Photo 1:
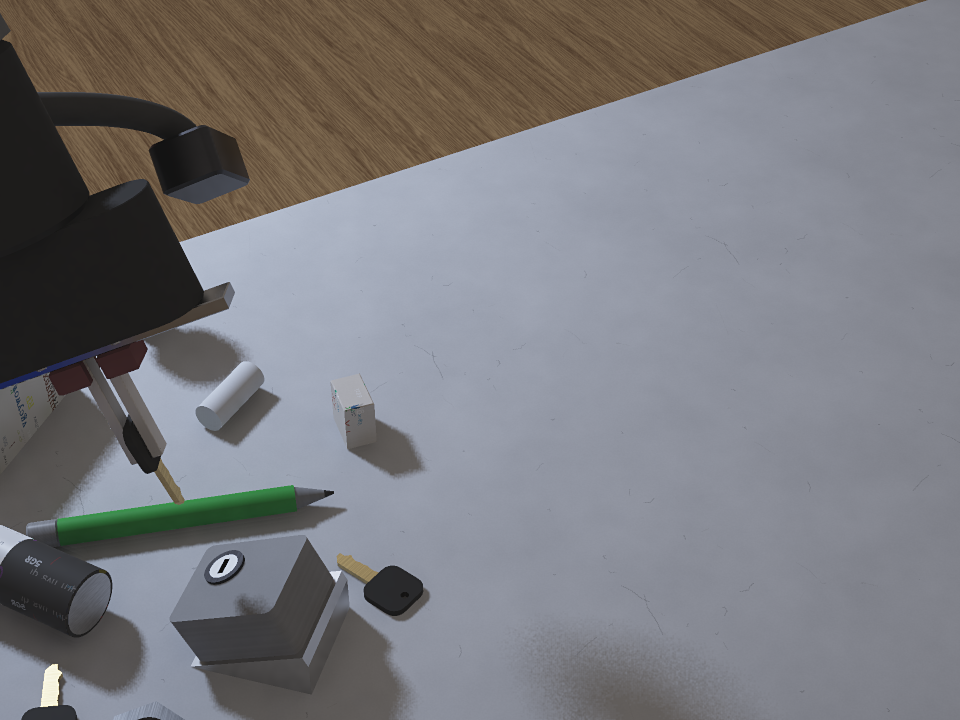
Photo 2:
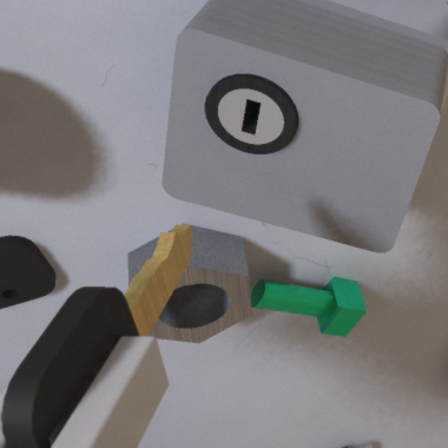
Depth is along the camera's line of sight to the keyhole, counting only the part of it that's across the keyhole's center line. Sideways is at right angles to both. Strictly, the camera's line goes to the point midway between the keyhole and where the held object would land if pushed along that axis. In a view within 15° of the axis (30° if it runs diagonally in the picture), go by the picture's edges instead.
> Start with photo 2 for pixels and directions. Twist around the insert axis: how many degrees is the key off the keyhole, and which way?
19°, counterclockwise

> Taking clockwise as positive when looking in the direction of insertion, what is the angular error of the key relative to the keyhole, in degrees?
-19°

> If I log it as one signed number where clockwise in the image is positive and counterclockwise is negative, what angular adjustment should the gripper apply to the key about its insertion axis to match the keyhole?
19°

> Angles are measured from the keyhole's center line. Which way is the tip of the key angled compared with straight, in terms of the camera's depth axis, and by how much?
Away from the camera, 3°

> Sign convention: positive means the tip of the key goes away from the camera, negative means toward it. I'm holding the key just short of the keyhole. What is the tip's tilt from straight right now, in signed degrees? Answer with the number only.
3

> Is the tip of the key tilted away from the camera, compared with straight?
Yes

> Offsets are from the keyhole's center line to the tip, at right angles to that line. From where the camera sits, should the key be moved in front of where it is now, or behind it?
behind
